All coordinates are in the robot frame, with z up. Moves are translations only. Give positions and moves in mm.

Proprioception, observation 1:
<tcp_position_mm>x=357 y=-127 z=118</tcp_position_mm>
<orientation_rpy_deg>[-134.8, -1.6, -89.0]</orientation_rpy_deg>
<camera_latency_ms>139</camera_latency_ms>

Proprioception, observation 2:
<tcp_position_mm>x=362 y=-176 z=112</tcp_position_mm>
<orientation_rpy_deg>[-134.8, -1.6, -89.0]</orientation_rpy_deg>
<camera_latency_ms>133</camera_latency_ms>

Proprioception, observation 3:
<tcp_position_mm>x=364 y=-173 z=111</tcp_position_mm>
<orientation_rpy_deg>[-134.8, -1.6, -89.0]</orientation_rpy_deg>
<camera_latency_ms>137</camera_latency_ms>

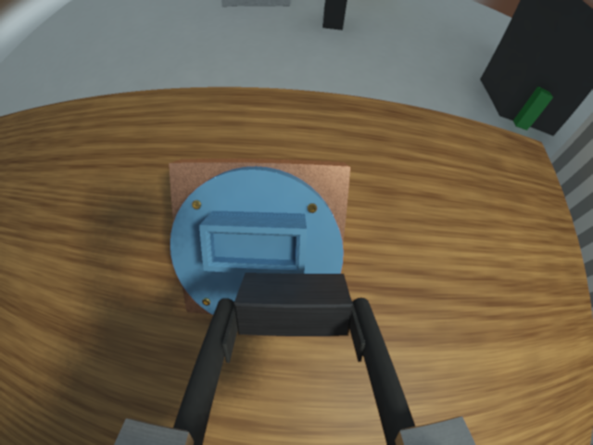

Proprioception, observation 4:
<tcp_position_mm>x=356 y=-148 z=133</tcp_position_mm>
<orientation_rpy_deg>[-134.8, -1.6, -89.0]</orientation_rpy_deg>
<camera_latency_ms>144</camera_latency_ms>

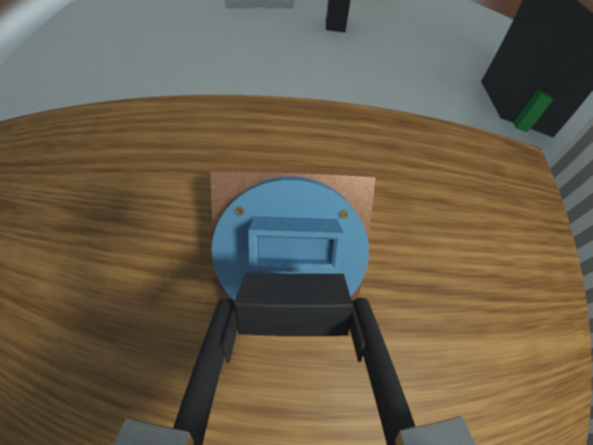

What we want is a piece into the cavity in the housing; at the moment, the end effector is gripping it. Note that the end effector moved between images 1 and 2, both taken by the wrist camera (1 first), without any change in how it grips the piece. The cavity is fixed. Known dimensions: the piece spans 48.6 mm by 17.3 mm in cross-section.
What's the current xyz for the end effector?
x=356 y=-148 z=133
